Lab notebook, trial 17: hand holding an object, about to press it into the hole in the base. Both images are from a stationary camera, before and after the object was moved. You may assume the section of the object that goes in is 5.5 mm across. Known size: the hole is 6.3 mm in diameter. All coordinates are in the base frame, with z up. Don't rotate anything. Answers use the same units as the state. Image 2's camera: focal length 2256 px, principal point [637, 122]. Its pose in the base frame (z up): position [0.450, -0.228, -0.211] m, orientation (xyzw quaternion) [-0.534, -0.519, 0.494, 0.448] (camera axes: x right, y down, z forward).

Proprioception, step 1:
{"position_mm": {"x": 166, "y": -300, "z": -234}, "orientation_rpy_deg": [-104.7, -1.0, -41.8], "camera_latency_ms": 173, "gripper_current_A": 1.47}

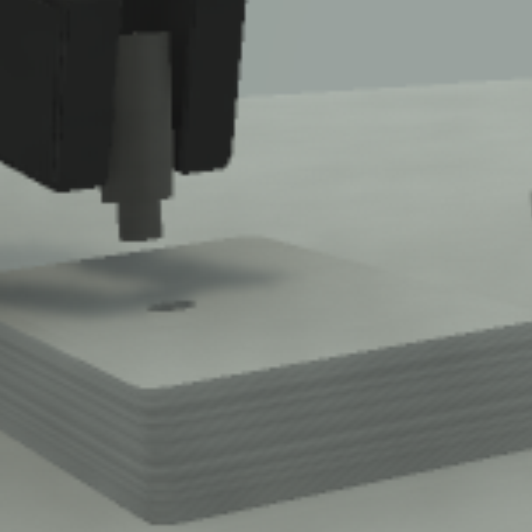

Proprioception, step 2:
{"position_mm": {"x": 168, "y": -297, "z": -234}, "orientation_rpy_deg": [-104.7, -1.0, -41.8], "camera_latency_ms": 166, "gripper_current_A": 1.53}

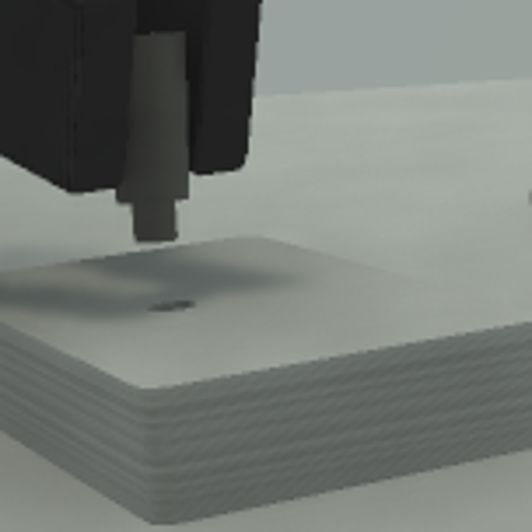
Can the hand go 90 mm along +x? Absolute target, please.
{"x": 258, "y": -297, "z": -234}

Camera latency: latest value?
166 ms
